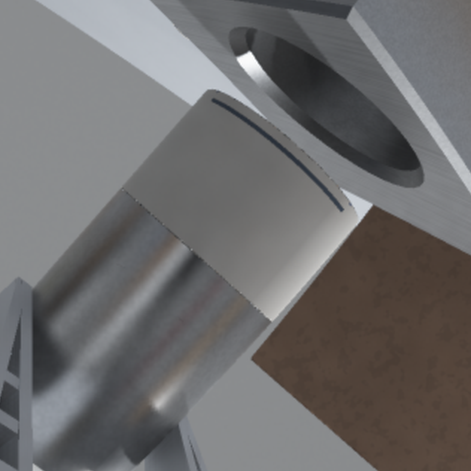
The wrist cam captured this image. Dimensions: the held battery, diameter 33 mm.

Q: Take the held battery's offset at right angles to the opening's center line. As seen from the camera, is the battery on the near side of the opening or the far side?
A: far
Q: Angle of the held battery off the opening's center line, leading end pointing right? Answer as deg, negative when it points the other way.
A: 2.3
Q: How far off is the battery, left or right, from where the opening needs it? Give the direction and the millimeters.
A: 0.8 mm left
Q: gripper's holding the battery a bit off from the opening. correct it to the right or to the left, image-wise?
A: to the right
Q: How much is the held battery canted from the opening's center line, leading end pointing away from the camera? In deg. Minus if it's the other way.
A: -0.6
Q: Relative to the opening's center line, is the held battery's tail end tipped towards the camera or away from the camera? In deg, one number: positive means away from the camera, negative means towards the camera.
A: 0.6
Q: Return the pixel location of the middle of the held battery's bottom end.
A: (282, 155)
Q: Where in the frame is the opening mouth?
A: (324, 109)
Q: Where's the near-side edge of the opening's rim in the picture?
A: (344, 84)
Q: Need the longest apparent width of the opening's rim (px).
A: 219 px
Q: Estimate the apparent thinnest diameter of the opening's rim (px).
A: 57 px
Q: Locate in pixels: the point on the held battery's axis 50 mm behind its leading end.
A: (82, 381)
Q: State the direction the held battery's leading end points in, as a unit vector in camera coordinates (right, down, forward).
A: [0.66, -0.75, -0.08]
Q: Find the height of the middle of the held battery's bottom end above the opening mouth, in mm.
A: 9.7 mm
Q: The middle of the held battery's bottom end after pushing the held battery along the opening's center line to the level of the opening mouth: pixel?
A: (317, 111)
